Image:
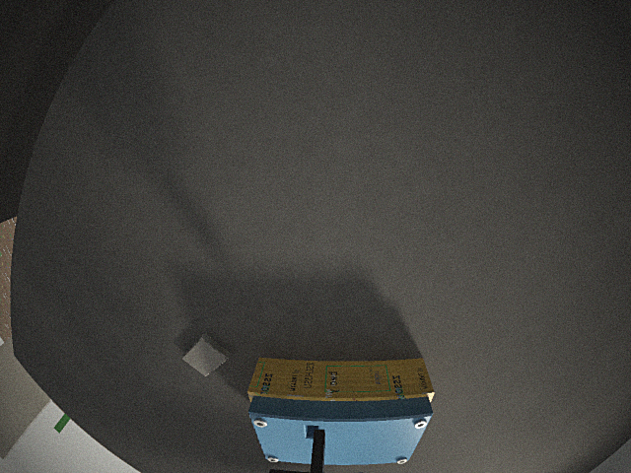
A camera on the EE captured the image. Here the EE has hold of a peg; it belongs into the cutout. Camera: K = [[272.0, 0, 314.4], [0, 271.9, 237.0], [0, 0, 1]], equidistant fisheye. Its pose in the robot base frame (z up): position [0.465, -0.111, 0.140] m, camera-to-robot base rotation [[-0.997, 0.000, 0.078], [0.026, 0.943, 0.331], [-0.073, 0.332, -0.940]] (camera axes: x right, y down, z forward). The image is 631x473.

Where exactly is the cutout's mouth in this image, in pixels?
(312, 432)
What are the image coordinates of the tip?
(320, 434)
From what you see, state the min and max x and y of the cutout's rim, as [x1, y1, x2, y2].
[304, 425, 318, 438]
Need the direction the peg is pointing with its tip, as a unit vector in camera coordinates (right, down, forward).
[0.07, -0.32, 0.94]
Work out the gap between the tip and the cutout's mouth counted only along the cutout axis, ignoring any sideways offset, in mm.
6.3
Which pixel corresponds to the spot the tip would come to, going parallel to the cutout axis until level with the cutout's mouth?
(320, 423)
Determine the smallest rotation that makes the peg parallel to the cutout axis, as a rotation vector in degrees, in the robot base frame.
[0, 0, 0]
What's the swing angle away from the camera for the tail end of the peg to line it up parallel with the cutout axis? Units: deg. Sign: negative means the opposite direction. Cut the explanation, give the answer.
1
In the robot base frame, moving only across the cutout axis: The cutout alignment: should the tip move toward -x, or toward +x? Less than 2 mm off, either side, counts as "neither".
+x
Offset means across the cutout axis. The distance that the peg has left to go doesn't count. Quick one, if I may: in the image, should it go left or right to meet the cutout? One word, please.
left
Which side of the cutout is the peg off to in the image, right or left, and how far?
Right, 3.7 mm
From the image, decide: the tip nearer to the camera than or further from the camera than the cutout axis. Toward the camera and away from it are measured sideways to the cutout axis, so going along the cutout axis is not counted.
nearer
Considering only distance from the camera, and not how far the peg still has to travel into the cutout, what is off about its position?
It is too close to the camera
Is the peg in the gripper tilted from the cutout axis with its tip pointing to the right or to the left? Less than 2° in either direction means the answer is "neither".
neither
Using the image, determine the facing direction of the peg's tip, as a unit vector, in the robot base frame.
[0.00, 0.01, -1.00]
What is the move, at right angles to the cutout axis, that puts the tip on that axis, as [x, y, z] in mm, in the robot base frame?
[4.3, 9.8, 0.0]
